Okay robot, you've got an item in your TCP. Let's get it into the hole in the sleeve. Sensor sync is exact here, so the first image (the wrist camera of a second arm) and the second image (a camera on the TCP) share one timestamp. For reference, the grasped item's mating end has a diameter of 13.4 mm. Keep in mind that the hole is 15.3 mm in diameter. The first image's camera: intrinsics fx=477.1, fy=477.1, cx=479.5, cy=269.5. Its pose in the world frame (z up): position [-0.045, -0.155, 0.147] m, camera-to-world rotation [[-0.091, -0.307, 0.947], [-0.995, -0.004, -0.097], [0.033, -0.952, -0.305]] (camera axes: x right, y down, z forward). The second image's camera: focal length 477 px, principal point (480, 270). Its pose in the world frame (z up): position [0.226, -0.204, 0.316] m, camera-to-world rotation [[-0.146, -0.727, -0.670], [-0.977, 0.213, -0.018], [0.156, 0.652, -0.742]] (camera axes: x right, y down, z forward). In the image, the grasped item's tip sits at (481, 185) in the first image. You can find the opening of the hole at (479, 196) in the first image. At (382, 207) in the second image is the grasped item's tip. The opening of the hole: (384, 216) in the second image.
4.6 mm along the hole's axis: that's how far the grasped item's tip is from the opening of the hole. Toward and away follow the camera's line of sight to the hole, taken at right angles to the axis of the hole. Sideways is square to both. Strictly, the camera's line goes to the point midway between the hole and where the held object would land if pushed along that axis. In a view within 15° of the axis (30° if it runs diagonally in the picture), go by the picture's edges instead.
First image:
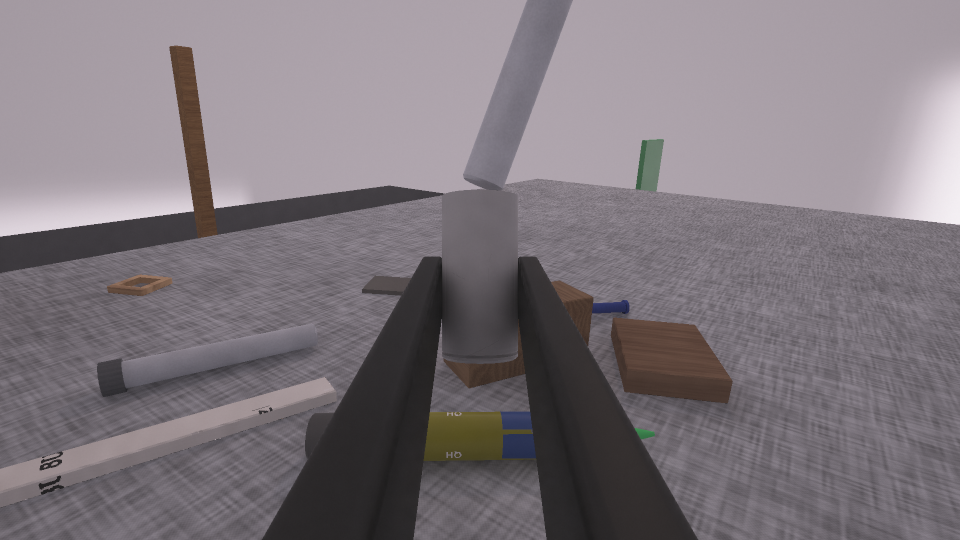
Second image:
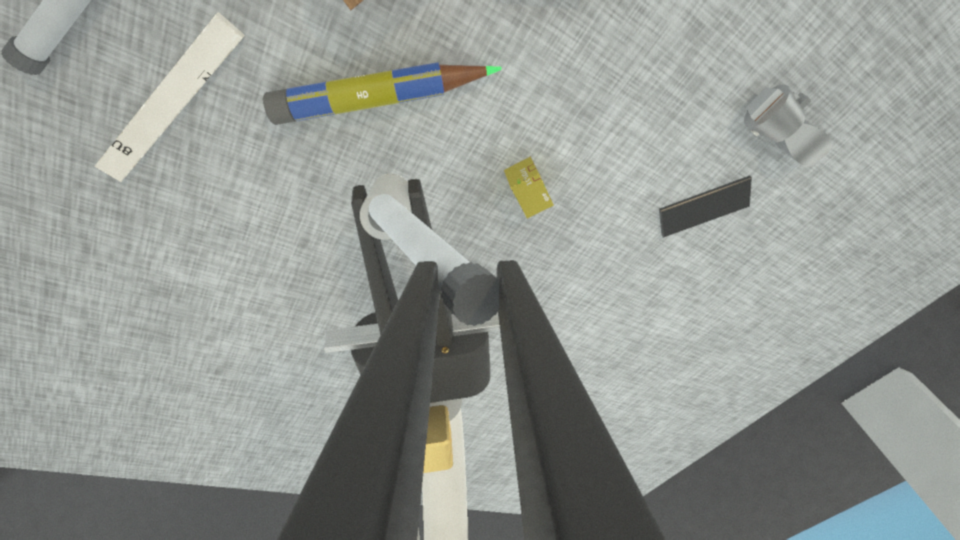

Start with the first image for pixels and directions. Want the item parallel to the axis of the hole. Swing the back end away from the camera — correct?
Yes
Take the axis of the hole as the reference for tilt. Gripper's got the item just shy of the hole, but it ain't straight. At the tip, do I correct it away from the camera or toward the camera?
Toward
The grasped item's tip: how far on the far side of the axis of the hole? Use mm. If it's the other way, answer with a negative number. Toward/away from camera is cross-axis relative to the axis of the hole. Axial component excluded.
6
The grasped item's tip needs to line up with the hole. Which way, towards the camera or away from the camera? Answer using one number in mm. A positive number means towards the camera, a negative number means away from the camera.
6
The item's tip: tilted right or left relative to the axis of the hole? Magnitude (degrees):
Left, 20°
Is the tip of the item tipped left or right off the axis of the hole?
Left
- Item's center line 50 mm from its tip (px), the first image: (537, 32)
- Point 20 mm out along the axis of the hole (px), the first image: (479, 131)
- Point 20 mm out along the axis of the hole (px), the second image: (380, 229)
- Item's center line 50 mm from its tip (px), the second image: (419, 242)
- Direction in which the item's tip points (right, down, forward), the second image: [-0.44, -0.37, 0.82]
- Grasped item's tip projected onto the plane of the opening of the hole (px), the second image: (383, 205)
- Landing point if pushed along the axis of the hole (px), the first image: (481, 199)
